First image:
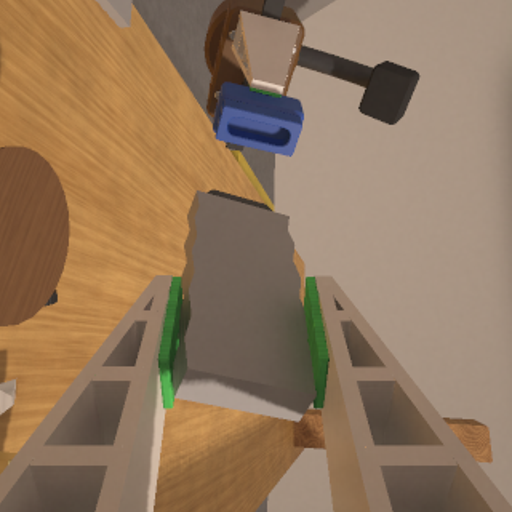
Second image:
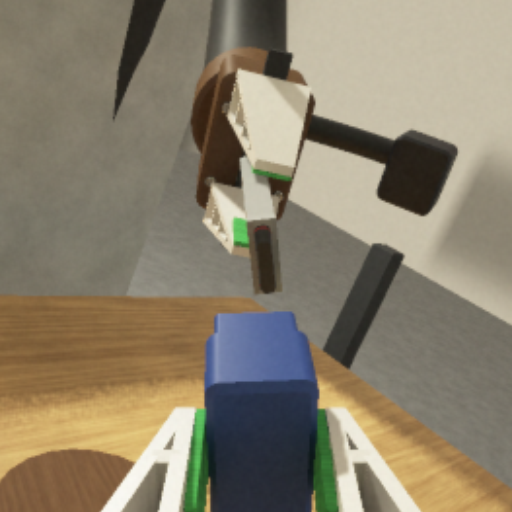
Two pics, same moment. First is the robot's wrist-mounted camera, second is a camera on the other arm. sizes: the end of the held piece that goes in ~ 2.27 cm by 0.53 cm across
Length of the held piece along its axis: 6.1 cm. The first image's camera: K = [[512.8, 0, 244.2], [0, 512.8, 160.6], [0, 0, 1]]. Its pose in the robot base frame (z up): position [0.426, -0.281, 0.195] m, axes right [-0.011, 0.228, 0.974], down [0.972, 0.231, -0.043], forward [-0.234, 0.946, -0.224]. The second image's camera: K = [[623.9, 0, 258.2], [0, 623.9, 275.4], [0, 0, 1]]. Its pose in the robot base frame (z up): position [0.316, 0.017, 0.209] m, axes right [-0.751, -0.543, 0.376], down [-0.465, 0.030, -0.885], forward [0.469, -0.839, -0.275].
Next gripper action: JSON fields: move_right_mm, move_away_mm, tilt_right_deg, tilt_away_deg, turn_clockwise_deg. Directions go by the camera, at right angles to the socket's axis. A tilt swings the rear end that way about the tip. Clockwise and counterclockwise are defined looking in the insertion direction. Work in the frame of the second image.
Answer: {"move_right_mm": -5.8, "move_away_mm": -10.3, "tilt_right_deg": 0, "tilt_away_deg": 2, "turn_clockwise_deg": -5}

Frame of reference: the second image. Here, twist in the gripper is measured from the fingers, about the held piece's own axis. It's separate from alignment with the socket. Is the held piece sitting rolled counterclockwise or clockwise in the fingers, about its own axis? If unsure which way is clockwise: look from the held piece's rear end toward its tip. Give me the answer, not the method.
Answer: Clockwise
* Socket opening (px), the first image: (258, 132)
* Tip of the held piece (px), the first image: (237, 202)
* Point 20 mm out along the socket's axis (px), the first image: (260, 156)
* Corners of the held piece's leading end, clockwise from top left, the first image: (209, 188), (270, 205), (264, 216), (205, 200)
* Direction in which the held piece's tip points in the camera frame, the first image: [-0.04, -0.50, 0.86]
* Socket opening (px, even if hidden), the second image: (254, 379)
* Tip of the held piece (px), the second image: (266, 268)
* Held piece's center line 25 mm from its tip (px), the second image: (260, 230)
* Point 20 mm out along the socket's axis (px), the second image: (250, 324)
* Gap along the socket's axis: 64 mm
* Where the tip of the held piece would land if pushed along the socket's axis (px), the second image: (286, 414)
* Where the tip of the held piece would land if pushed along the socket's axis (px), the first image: (239, 111)

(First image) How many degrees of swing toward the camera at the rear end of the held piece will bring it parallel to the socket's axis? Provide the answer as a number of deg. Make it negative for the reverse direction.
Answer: 1
